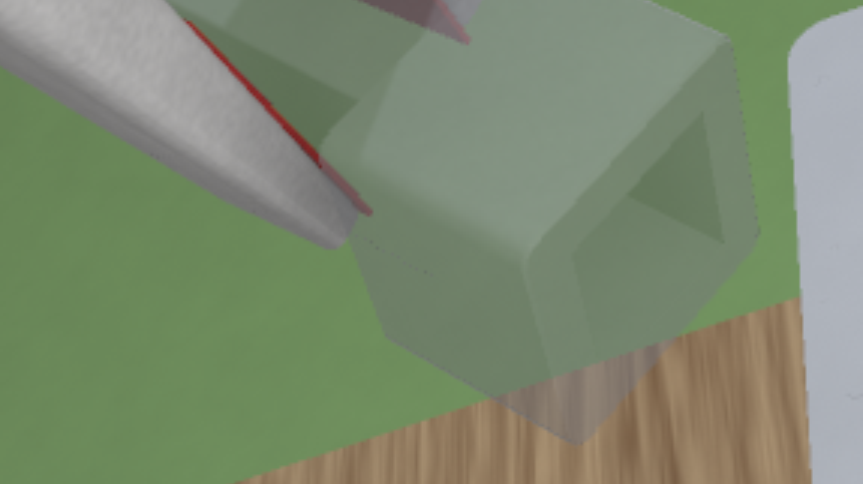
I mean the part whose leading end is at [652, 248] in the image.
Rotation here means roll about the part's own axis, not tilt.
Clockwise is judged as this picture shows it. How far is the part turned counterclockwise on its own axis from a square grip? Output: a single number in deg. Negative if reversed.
-18
